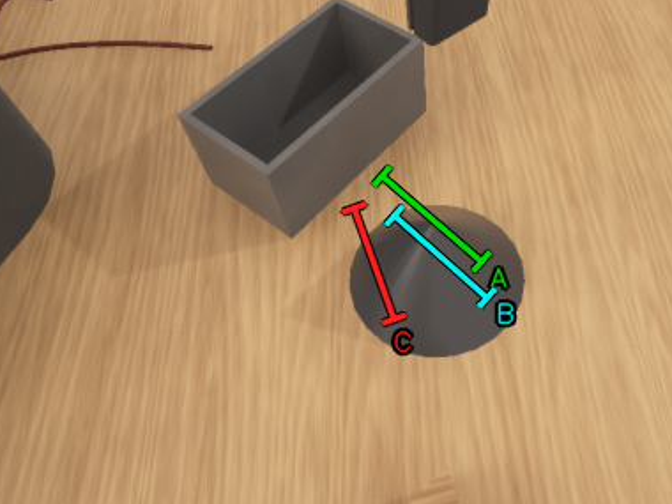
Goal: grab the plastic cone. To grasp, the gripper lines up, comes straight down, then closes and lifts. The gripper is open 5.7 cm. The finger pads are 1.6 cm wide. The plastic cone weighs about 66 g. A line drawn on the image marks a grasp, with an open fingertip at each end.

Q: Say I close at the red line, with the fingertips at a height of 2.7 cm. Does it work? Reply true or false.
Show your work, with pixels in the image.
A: Open fingertips: (354, 208) and (394, 319)
Way in: clear.
Between the pads: nothing. They close 0.4 cm to the side of it.
Answer: false
